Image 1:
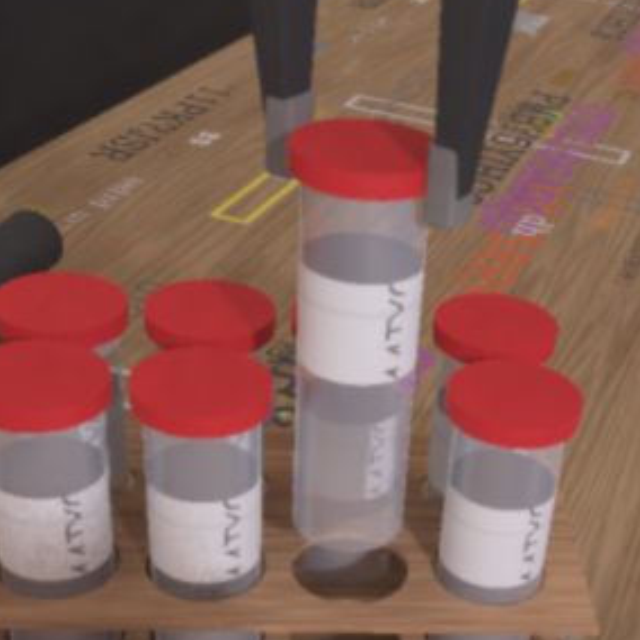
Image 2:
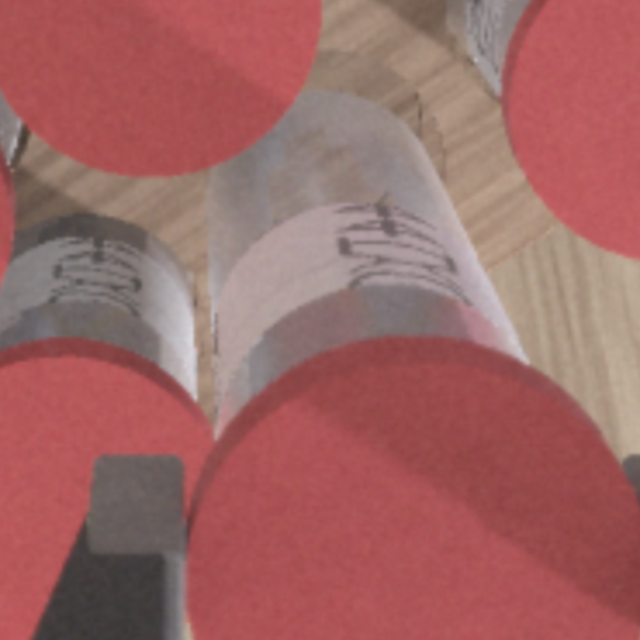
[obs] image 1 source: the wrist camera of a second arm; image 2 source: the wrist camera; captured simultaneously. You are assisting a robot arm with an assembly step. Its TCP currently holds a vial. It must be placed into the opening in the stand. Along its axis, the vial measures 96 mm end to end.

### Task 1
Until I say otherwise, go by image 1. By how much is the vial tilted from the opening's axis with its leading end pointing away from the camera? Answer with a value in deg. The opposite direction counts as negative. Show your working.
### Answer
If it were straight, the vial would be seen about 54° from end-on
It's seen about 54° from end-on
Its rear end leans 54 - 54 = 0°
=> 0
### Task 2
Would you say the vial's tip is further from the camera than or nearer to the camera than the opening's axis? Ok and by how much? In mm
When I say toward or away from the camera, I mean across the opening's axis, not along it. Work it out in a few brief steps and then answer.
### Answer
Image 1: leading end at (347, 522), opening at (350, 566)
Image 2: leading end at (321, 200), opening at (323, 167)
Let g be the gap along the axis, d the offset away from image 1's camera, and s the offset to the right in image 1
s ≈ -1.3 mm
In image 1 it looks 11.0 mm out along the axis: 0.79 g + 0.62 d = 11.0
In image 2 it looks 3.6 mm out along the axis: 0.27 g - 0.93 d - 0.24 s = 3.6
Solving: g = 13.6 mm, d = 0.4 mm
=> further, 0.4 mm
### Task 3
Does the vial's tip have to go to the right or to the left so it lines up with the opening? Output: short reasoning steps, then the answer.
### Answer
Leading end at (347, 522), opening at (350, 566)
Gap along the axis ≈ 13.7 mm
Pushed straight in, it lands at (345, 565)
Its miss has a component of 5.1 px to the left
Scale that way ≈ 3.91 px/mm
Offset = 5.1 / 3.91 = 1.3 mm
=> right
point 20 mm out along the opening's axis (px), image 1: (354, 503)
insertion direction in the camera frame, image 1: [-0.10, 0.79, 0.61]
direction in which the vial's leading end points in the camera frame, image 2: [0.00, -0.18, 0.98]
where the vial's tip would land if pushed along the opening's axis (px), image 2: (312, 170)
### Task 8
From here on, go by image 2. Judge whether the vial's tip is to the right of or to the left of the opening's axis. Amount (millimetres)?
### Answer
left, 1.4 mm
